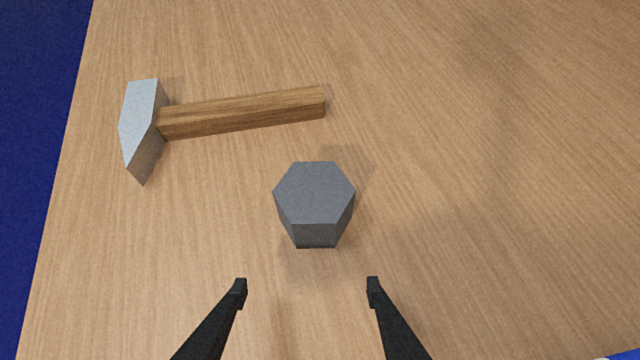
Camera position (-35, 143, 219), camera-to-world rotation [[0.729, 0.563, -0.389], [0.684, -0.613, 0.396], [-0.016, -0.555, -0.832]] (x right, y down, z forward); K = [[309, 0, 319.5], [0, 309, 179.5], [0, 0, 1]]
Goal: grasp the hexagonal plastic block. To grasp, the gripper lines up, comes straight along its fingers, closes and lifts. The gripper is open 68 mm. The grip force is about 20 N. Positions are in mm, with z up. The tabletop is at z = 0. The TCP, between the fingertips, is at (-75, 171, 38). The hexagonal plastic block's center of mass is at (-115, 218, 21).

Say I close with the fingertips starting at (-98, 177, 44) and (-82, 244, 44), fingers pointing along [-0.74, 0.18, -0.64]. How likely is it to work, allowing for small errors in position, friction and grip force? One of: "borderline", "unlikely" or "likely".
unlikely
